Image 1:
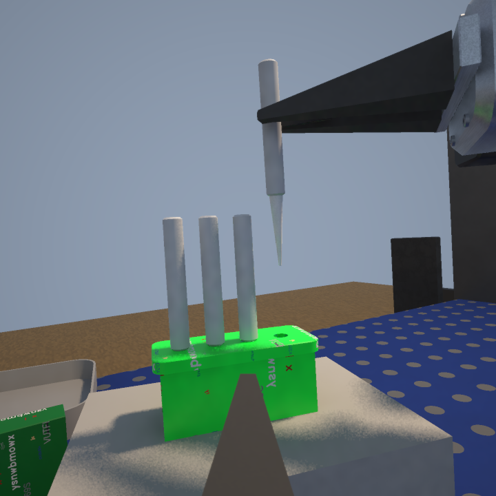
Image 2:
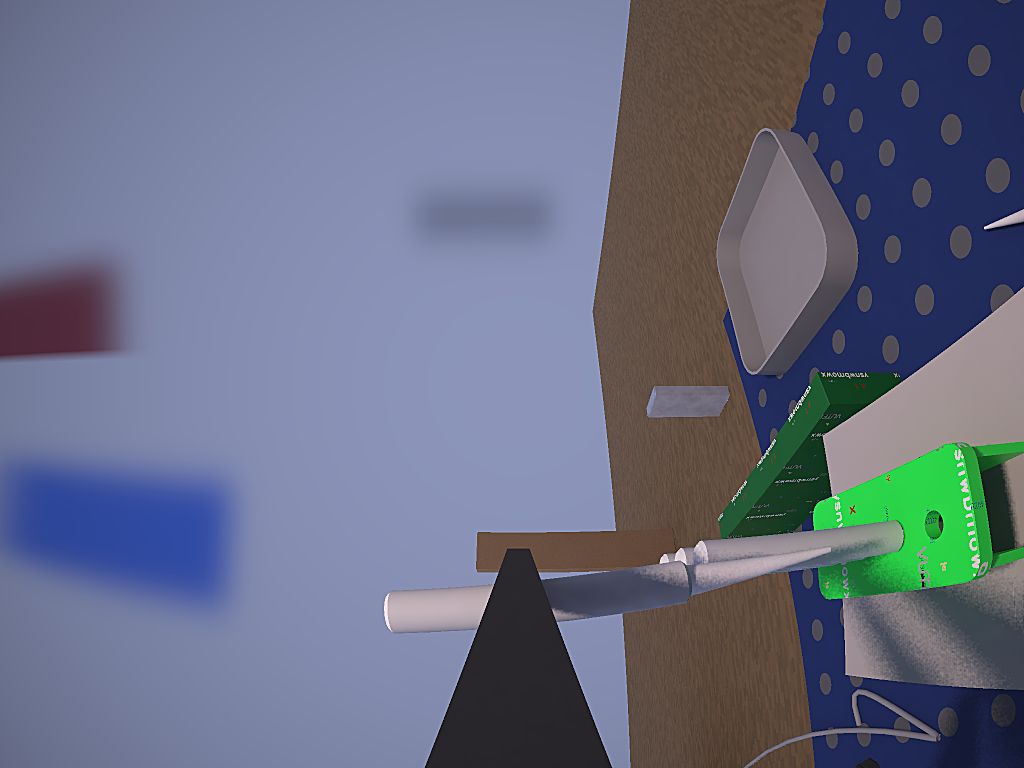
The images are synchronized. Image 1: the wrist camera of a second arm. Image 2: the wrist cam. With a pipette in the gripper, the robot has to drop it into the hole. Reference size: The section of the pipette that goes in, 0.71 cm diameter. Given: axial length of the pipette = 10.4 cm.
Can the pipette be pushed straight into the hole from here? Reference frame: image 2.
Not yet. Tilt the pipette's tail end 6 degrees up in the image and 2 degrees toward the camera, pivoting on its tip. Shift the pipette 2 mm up in the image and 1 mm away from the camera. Then slide it straight in.
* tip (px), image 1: (280, 265)
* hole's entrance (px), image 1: (280, 335)
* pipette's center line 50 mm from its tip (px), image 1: (274, 171)
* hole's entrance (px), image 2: (933, 524)
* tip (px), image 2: (829, 549)
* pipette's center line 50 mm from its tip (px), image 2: (631, 590)
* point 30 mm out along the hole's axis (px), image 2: (851, 538)
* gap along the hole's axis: 38 mm
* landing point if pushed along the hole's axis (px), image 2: (937, 531)
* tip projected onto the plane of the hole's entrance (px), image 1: (284, 336)
